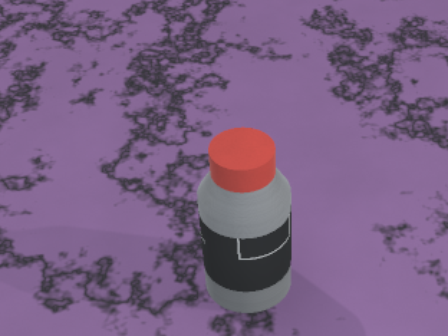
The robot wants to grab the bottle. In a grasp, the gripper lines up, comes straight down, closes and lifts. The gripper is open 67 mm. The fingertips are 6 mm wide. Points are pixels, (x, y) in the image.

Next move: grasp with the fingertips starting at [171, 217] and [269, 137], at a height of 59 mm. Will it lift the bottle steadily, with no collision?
No
